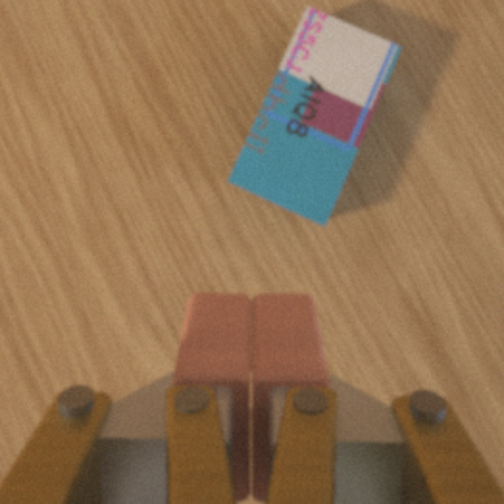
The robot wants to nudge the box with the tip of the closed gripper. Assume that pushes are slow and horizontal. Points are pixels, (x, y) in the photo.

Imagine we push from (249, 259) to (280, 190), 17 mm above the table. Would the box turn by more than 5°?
No
